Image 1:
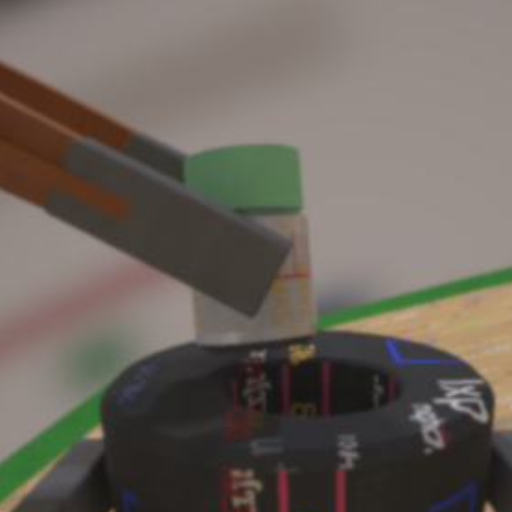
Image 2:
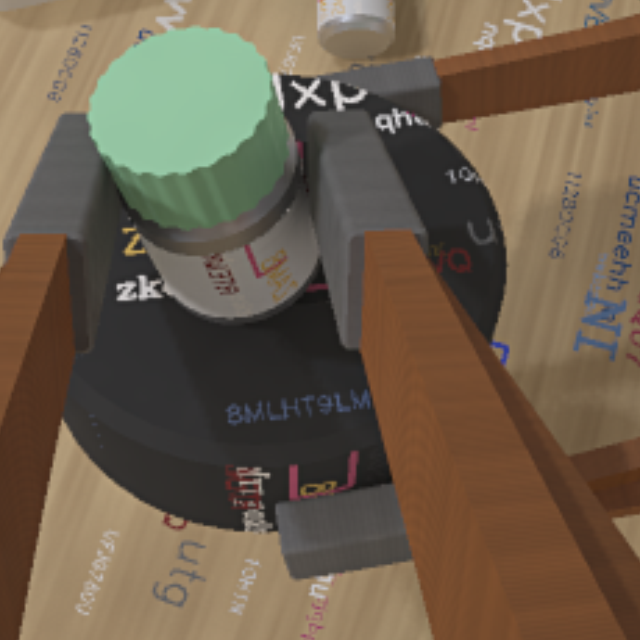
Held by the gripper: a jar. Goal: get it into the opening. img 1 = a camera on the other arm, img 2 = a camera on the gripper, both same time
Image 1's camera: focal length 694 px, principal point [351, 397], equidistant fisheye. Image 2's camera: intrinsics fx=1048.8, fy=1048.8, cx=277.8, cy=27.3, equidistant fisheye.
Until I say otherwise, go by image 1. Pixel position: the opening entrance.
[314, 383]
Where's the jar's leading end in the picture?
[257, 346]
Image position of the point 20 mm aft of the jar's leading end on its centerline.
[248, 248]
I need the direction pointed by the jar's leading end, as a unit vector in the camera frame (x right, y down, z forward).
[0.08, 0.98, 0.17]
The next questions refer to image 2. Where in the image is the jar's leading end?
[244, 257]
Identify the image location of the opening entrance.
[293, 214]
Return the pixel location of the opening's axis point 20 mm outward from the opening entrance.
[292, 130]
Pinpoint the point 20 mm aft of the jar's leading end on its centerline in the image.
[213, 184]
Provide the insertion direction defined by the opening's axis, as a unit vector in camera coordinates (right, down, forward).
[0.02, 0.75, 0.66]
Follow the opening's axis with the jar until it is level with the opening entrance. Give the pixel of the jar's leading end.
[245, 276]
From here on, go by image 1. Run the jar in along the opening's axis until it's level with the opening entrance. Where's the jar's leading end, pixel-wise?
[258, 370]
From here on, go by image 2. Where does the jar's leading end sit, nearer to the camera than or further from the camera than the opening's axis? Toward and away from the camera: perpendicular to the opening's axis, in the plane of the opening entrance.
nearer
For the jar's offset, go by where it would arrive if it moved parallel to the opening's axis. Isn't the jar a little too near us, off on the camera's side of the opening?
Yes
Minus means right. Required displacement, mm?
-8.0 mm
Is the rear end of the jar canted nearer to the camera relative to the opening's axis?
yes
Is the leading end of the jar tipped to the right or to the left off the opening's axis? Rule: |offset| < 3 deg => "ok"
right
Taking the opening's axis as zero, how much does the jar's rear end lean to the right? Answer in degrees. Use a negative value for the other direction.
-10
